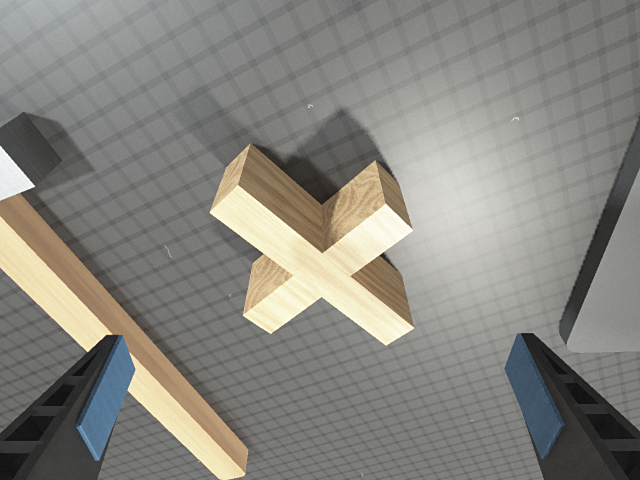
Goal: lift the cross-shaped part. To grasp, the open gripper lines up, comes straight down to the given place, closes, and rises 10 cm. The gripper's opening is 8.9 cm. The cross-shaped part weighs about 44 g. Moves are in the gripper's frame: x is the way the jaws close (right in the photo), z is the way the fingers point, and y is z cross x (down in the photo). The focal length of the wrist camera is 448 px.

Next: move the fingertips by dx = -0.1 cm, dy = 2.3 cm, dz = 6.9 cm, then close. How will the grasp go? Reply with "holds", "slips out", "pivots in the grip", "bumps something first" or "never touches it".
holds
